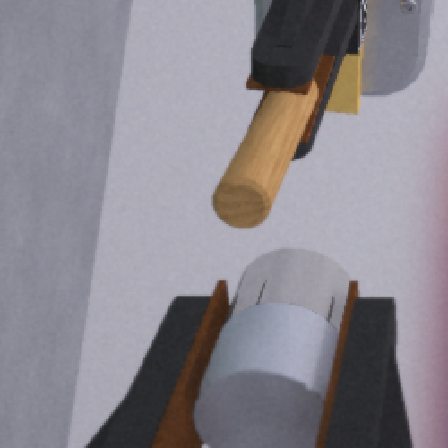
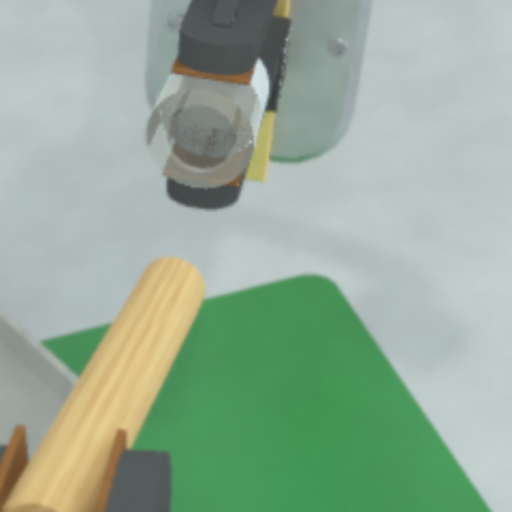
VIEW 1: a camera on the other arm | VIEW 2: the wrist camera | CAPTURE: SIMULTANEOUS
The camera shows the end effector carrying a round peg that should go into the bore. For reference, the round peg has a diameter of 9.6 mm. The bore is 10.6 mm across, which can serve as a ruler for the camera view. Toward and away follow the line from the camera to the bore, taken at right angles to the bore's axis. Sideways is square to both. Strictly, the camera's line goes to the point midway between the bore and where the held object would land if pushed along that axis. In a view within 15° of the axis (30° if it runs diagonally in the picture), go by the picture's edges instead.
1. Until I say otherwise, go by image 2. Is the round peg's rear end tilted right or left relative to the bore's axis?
left
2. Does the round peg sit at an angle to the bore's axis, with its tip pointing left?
no
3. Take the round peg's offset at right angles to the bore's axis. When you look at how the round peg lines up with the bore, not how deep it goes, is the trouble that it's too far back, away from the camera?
Yes
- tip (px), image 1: [240, 205]
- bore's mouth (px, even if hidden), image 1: [298, 295]
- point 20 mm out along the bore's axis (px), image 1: [320, 216]
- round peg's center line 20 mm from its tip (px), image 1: [265, 153]
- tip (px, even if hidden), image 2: [175, 282]
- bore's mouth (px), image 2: [200, 139]
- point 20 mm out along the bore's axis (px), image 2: [179, 196]
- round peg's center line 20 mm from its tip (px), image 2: [133, 360]
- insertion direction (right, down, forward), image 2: [0.03, -0.48, 0.88]
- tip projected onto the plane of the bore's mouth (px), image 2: [197, 214]
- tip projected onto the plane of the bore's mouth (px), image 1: [205, 290]
